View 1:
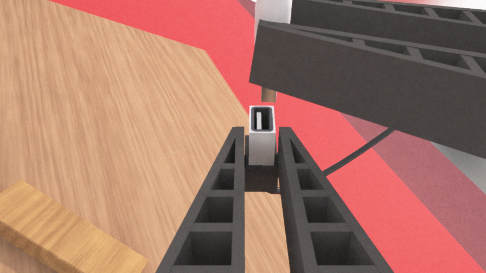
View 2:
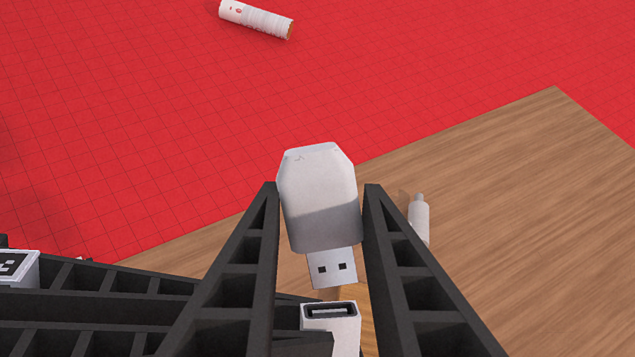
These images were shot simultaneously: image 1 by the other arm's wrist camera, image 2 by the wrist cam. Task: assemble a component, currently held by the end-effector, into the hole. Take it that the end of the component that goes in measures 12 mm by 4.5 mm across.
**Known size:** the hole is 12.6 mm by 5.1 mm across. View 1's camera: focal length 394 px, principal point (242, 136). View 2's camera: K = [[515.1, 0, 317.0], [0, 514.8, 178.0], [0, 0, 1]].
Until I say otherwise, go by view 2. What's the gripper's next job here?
Tilt the component's rear end 11° to the right, pivoting on its tip. Twist it 6° anticlockwise, as seen from its rear end. Move the component 1.1 mm to the left and 2.0 mm away from the viewer. Then push it straight in.
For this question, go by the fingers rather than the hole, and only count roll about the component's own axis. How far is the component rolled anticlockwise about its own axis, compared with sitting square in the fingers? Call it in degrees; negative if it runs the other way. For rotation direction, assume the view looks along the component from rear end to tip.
0
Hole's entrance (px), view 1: (261, 118)
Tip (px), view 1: (269, 89)
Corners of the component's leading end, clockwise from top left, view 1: (264, 76), (278, 77), (275, 103), (260, 102)
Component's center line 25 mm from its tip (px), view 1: (273, 16)
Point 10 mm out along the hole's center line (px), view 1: (262, 91)
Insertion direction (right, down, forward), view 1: [0.00, 0.81, 0.59]
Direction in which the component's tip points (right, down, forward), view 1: [0.01, 0.68, 0.74]
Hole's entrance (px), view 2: (330, 310)
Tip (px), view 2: (335, 282)
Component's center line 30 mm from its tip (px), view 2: (315, 177)
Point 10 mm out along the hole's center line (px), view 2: (331, 278)
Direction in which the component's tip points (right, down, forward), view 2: [0.17, 0.92, 0.36]
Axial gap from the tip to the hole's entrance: 10.2 mm
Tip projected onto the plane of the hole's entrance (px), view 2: (334, 314)
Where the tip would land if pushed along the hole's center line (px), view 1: (268, 117)
